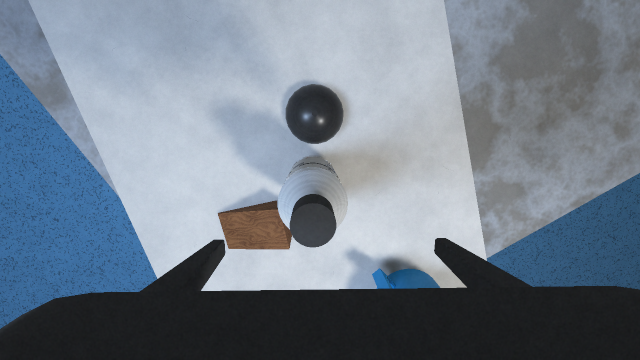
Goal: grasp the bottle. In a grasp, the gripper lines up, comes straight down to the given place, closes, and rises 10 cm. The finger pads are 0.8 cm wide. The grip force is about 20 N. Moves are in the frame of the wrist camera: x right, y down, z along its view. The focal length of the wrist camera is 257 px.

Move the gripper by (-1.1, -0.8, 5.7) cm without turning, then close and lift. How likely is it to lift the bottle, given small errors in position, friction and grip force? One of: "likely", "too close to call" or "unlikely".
likely

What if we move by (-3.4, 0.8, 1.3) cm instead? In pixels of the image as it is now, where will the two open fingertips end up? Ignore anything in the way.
(168, 255) and (358, 253)

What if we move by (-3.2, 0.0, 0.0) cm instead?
(155, 246) and (367, 245)
